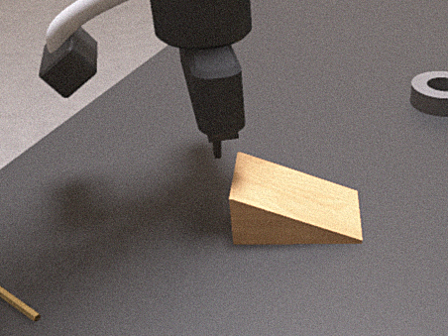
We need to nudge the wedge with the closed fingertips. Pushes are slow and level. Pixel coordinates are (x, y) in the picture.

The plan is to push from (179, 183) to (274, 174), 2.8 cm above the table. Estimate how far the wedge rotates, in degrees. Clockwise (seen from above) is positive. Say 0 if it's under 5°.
14
